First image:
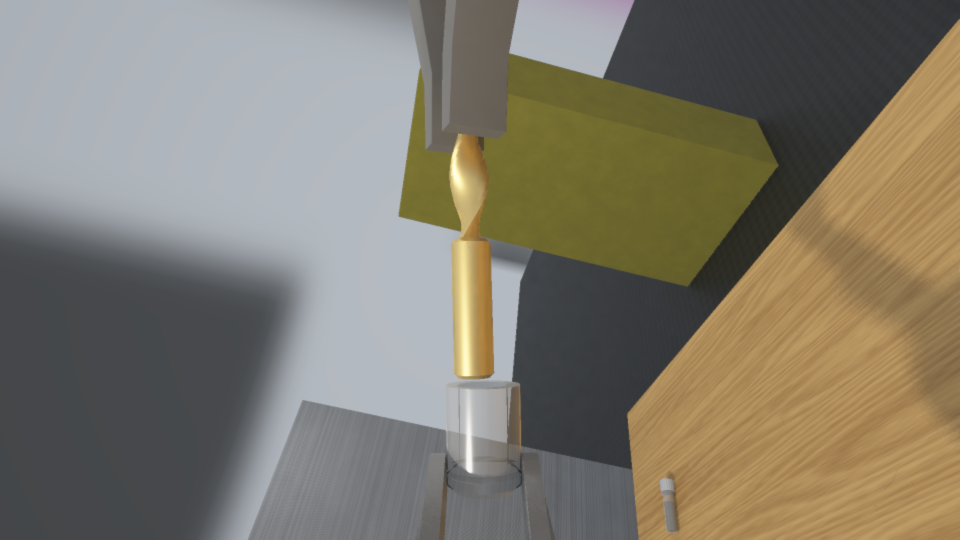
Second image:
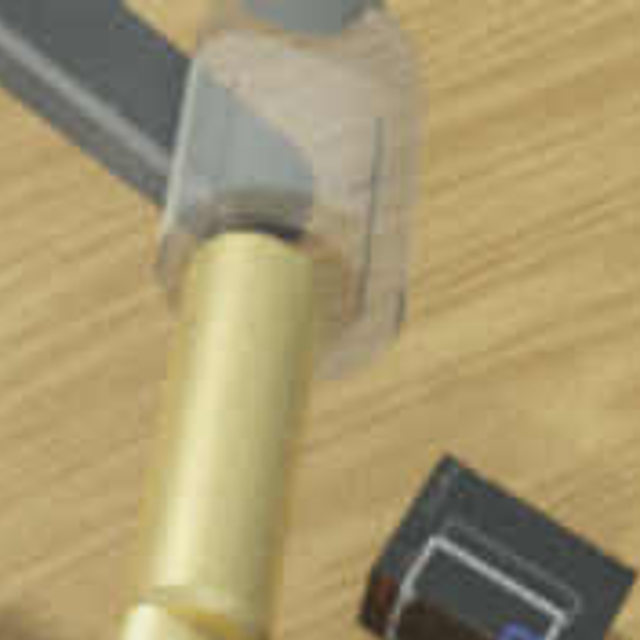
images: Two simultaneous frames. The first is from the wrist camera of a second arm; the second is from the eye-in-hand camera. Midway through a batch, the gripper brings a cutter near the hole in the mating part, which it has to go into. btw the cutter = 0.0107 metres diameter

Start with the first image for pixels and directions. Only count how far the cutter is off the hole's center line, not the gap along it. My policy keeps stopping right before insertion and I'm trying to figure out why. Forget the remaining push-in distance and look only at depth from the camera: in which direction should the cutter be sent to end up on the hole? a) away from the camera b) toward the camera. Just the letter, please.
a
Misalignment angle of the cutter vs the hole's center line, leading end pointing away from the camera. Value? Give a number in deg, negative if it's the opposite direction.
1
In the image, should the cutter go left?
No
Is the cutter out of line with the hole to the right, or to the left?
left
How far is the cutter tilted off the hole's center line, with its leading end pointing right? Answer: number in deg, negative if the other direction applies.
1
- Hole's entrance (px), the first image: x=482, y=384
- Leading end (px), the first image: x=474, y=377
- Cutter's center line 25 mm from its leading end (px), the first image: x=471, y=283
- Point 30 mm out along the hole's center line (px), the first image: x=481, y=274
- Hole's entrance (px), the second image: x=282, y=290
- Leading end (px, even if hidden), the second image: x=258, y=280
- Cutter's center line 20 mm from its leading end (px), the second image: x=225, y=467
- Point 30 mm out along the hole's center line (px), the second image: x=243, y=579
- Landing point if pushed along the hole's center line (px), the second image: x=261, y=261
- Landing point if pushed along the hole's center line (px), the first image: x=474, y=385
